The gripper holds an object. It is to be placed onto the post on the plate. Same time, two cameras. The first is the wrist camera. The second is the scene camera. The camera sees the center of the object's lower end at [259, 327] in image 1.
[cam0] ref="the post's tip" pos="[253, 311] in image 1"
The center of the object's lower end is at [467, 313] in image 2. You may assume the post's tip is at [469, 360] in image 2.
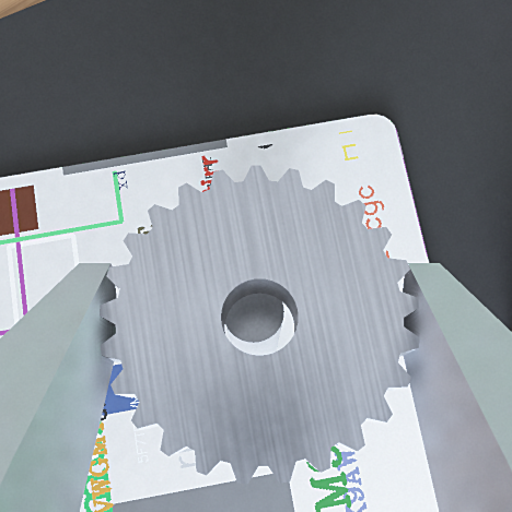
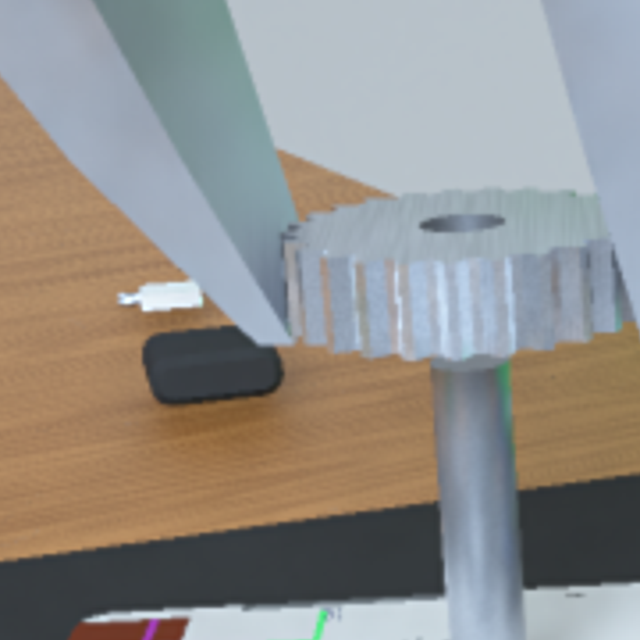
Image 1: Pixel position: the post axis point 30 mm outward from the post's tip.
[252, 285]
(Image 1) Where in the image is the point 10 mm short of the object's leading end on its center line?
[259, 320]
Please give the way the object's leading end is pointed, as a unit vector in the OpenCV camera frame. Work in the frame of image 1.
[0.00, 0.24, 0.97]
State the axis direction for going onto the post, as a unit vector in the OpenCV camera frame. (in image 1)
[0.00, 0.24, 0.97]
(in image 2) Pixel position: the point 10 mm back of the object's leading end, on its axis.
[463, 253]
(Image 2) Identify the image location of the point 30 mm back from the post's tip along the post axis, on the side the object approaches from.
[457, 181]
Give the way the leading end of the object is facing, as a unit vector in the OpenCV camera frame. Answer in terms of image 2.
[0.04, 0.96, 0.29]
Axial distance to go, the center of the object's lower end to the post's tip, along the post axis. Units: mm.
9 mm
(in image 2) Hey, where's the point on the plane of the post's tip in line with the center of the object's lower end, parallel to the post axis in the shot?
[471, 367]
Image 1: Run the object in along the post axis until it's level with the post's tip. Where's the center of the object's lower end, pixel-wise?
[259, 333]
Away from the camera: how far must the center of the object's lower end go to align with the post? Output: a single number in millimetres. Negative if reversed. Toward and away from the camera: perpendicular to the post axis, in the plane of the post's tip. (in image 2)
+5
